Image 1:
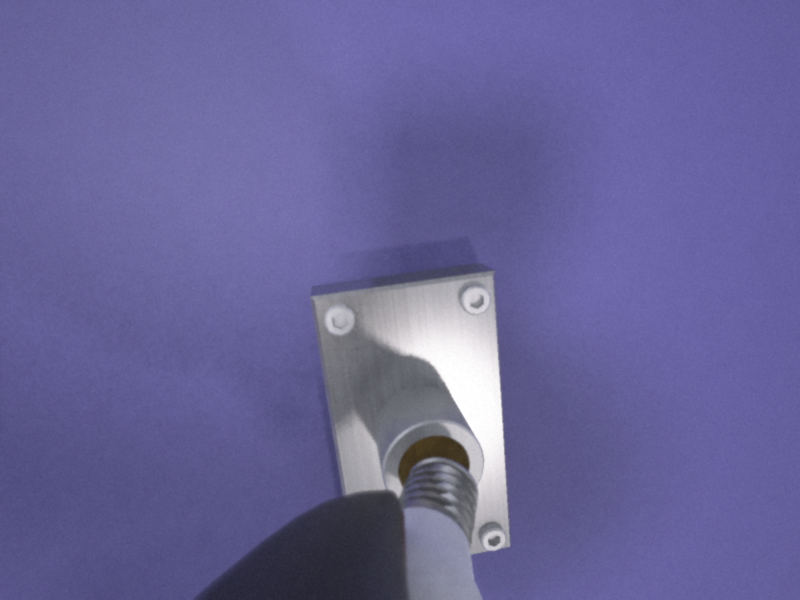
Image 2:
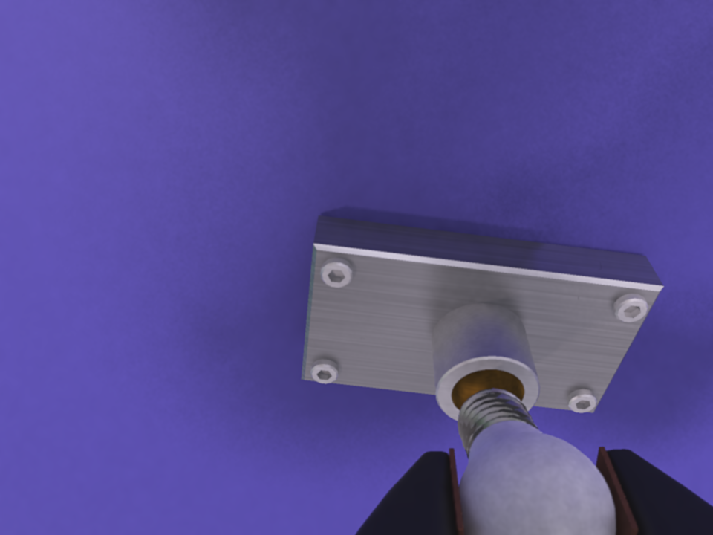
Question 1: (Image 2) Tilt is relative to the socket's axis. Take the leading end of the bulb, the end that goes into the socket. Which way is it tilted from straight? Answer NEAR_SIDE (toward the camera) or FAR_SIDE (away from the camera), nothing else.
FAR_SIDE

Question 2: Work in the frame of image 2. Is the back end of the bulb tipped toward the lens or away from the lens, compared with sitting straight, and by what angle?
Toward the lens, 23°

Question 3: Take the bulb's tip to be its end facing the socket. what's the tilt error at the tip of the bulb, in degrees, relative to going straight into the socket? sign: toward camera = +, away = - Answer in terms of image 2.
-23°

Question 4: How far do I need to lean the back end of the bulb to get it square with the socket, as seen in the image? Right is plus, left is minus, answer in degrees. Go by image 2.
-8°

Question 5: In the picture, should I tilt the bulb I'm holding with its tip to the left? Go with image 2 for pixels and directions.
No
